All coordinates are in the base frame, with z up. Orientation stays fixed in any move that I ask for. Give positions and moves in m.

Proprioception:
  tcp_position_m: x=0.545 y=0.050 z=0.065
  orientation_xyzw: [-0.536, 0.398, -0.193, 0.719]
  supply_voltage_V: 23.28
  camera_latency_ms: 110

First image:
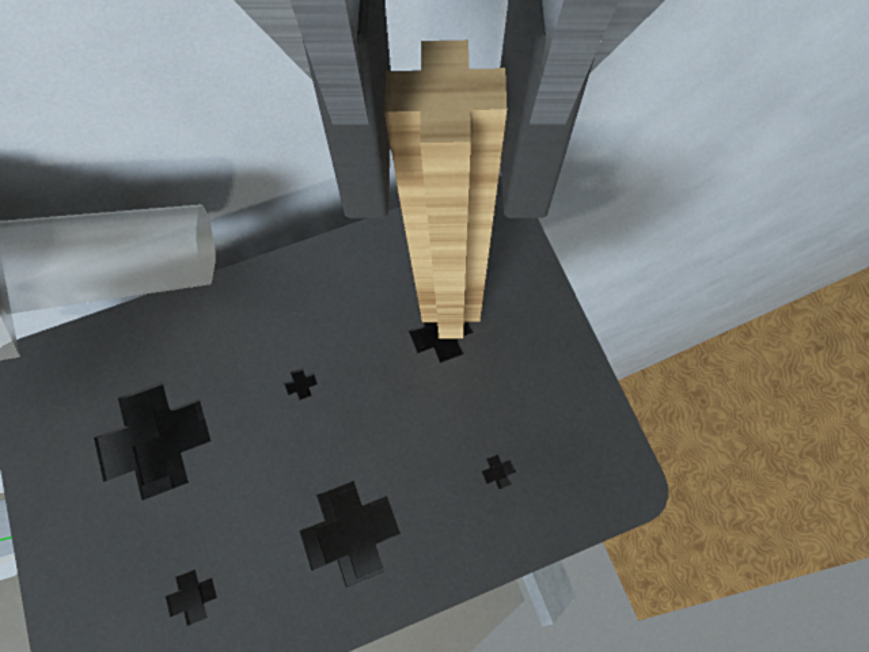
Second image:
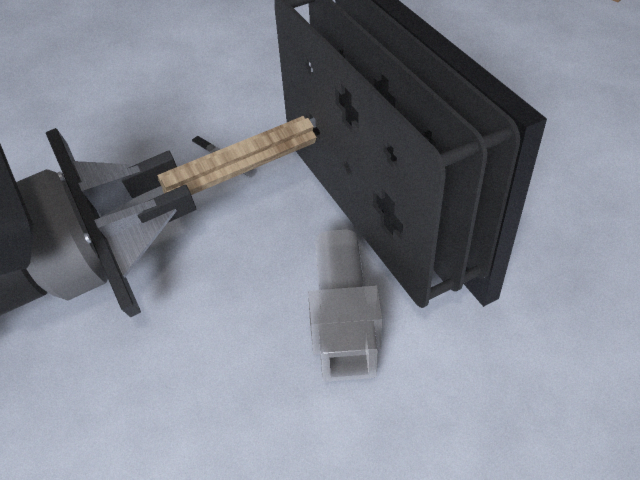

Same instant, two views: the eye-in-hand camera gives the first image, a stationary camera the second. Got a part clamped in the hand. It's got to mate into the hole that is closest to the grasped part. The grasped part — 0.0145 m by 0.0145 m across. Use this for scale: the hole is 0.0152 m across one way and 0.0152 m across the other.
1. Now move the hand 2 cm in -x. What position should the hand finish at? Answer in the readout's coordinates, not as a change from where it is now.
x=0.525 y=0.050 z=0.065
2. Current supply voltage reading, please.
23.28 V
